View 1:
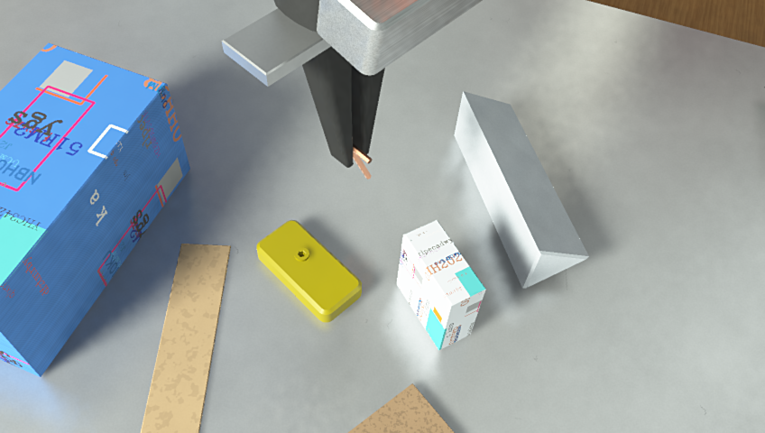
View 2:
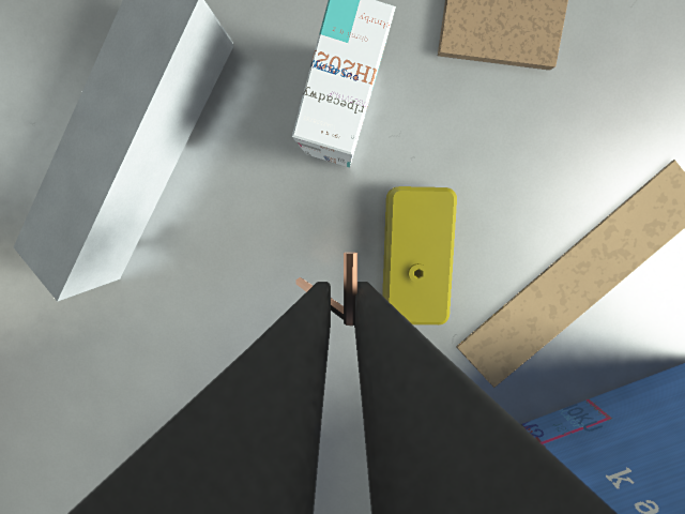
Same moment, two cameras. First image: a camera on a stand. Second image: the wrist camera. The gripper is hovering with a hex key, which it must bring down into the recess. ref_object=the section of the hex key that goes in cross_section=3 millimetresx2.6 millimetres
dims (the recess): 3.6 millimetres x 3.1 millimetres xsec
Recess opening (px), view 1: x=301, y=253
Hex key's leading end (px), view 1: x=368, y=176
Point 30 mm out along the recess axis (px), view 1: x=299, y=221
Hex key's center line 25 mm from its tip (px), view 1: x=356, y=157
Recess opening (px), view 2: x=418, y=273
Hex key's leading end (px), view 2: x=299, y=281
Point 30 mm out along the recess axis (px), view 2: x=435, y=291
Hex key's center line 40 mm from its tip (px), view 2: x=345, y=314
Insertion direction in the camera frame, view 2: [0.00, -0.15, 0.99]
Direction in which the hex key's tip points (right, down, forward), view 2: [-0.37, -0.14, 0.92]
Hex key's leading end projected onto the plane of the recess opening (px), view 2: x=307, y=267
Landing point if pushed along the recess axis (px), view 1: x=366, y=207

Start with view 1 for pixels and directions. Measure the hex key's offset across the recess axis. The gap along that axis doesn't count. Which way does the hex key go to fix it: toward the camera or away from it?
Toward the camera, 28.4 mm.

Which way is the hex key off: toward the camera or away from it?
Away from the camera, 28.4 mm.

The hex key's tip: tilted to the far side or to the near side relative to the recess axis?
Far side

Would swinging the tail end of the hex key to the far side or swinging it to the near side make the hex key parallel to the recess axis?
Far side

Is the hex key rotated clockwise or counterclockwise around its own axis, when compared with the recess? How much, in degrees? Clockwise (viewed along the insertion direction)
Unclear from this view: somewhere between 21° clockwise and 13° counterclockwise. A closer look or another angle would help.

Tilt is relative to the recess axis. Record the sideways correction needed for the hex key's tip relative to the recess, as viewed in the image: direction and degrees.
Left, 16°

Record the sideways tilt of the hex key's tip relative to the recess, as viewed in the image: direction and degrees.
Right, 16°

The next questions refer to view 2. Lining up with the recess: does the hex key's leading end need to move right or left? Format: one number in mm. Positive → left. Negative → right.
-44.4

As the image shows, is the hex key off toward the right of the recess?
No
